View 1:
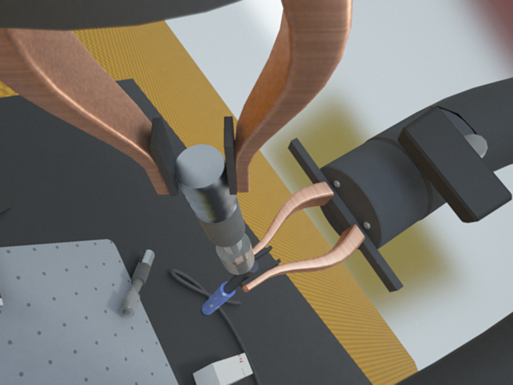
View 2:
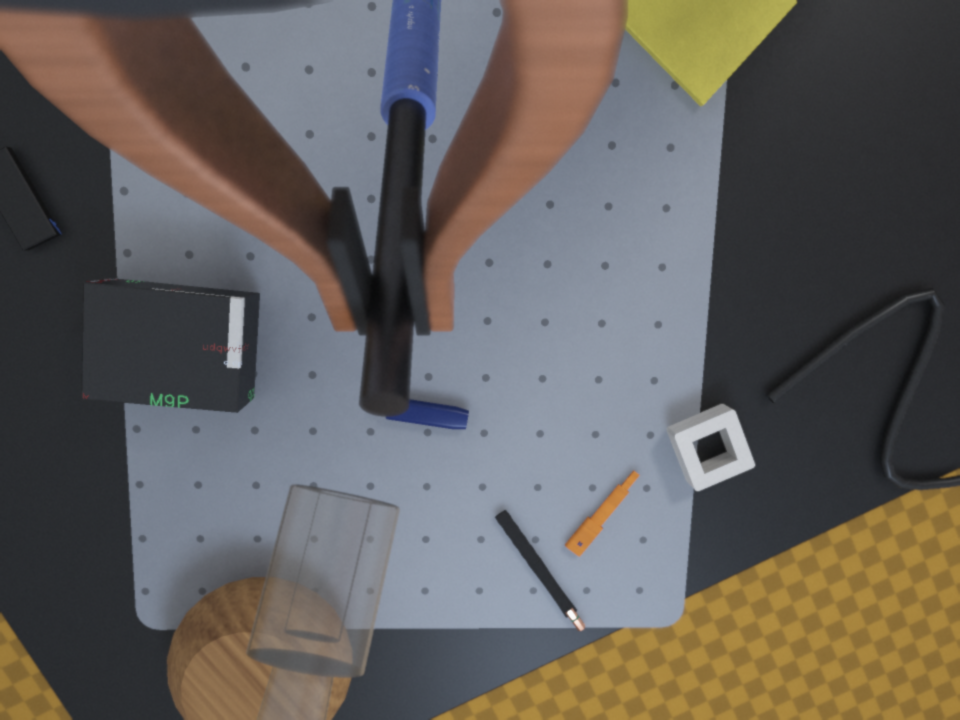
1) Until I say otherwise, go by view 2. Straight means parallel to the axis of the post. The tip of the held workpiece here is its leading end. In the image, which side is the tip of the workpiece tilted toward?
Right

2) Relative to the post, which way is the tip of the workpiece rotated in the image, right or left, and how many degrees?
Right, 8 degrees

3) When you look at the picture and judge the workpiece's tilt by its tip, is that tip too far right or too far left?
The tip is too far right.

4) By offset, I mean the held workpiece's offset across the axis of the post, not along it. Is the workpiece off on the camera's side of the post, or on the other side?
the other side

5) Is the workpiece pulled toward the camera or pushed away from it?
pushed

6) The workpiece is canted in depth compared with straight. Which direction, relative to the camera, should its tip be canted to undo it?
Away from the camera

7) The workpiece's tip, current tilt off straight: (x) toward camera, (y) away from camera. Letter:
x

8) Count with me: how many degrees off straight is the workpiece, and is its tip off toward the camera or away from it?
18 degrees, toward the camera.

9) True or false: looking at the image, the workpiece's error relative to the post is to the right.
False
